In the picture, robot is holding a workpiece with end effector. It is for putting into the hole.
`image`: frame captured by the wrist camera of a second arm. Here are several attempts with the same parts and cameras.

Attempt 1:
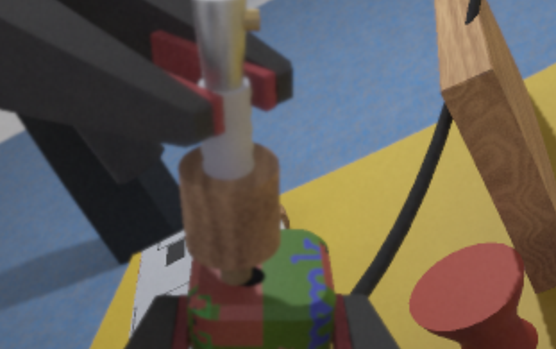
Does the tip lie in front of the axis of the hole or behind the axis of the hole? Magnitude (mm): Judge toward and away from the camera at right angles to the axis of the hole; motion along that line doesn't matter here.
In front, 0.9 mm
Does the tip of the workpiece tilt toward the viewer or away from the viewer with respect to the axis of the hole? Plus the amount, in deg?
Away, 2 degrees
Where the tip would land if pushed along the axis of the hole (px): (235, 279)
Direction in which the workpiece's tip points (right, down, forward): [0.04, 0.94, 0.33]

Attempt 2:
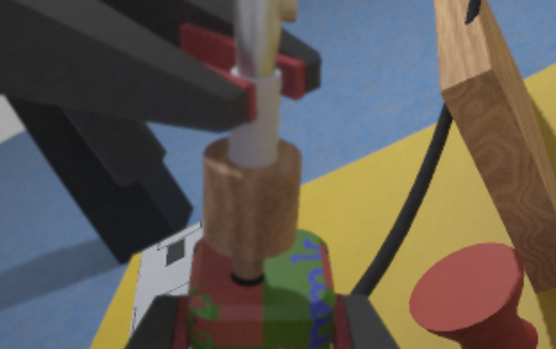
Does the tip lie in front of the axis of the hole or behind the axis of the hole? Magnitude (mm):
Behind, 0.1 mm
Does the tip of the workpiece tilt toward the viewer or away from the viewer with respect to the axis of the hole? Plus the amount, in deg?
Toward, 2 degrees
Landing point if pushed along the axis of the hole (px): (248, 275)
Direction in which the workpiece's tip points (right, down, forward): [-0.03, 0.96, 0.27]
